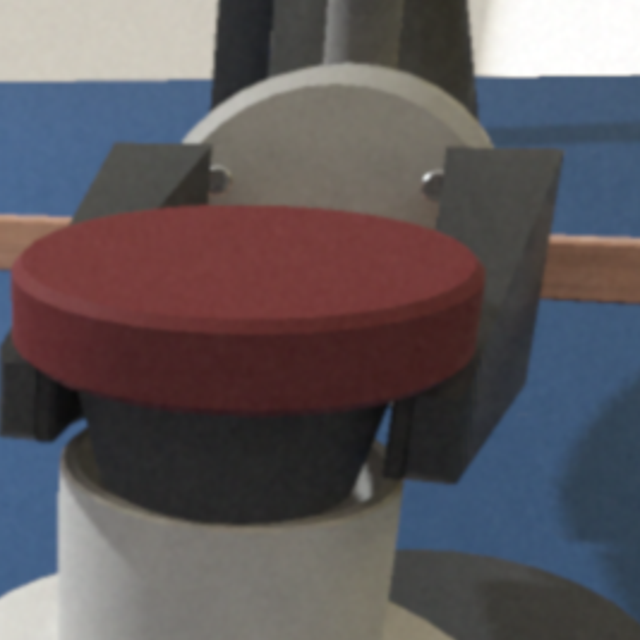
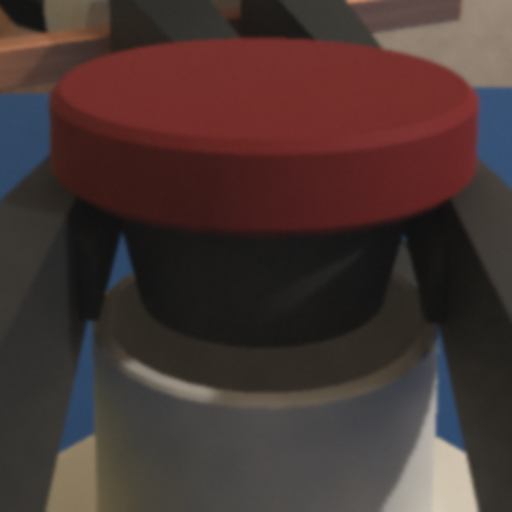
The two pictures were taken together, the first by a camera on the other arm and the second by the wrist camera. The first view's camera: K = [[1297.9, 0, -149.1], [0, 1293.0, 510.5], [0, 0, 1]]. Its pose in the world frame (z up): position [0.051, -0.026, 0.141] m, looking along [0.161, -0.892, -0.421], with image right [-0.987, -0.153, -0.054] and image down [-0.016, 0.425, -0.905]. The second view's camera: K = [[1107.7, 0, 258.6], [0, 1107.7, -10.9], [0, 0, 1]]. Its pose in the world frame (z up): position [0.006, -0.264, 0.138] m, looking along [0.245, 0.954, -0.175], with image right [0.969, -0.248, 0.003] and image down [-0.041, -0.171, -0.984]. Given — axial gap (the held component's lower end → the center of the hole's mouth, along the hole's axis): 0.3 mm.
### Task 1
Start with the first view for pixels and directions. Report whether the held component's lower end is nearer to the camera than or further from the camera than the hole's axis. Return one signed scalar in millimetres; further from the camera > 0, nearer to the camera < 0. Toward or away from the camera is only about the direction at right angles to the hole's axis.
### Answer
-4

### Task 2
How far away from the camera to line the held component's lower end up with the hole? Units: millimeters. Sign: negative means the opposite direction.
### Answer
4
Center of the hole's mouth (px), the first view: [227, 458]
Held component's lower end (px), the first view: [224, 470]
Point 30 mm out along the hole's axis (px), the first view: [247, 177]
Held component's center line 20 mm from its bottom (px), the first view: [236, 285]
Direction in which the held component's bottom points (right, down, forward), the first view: [0.06, 0.90, 0.43]
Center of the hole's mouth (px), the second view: [265, 310]
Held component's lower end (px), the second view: [262, 289]
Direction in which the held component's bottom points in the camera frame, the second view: [-0.01, 0.99, 0.16]
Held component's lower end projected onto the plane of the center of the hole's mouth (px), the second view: [262, 292]
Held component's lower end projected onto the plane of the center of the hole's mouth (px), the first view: [224, 472]

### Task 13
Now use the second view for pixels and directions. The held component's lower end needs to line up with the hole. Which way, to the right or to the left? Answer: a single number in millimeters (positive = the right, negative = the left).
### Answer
0
